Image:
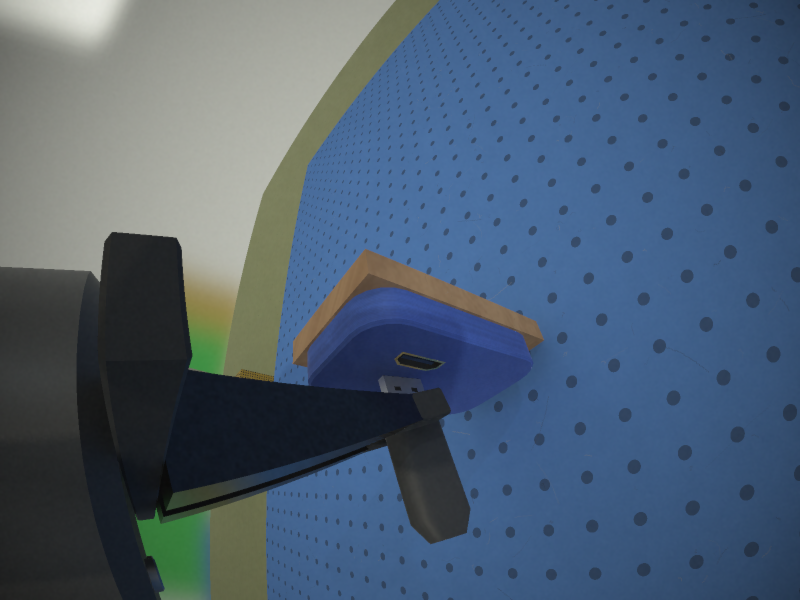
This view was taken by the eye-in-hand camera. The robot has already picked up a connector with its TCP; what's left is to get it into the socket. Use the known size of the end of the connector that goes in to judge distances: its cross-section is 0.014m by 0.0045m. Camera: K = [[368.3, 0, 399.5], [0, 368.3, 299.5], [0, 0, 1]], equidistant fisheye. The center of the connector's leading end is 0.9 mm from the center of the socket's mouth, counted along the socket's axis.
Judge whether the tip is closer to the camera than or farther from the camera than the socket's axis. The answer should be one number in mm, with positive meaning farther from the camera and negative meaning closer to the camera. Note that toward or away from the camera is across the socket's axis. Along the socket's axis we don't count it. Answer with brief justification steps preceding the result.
Tip at (398, 380), socket at (418, 362)
Gap along the axis ≈ 0.9 mm
Pushed straight in, it lands at (397, 377)
Its miss has a component of 11.1 px farther from the camera
Scale that way ≈ 1.61 px/mm
Offset = 11.1 / 1.61 = 6.9 mm
Final answer: 6.9
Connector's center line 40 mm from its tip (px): (439, 510)
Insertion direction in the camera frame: [-0.15, -0.76, 0.63]
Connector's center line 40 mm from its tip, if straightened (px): (421, 515)
